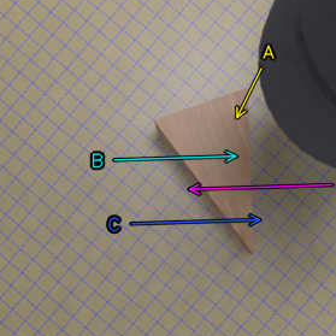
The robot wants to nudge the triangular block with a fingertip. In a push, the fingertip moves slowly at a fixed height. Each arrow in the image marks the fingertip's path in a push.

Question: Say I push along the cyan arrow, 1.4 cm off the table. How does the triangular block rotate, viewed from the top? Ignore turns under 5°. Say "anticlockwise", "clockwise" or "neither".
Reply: clockwise
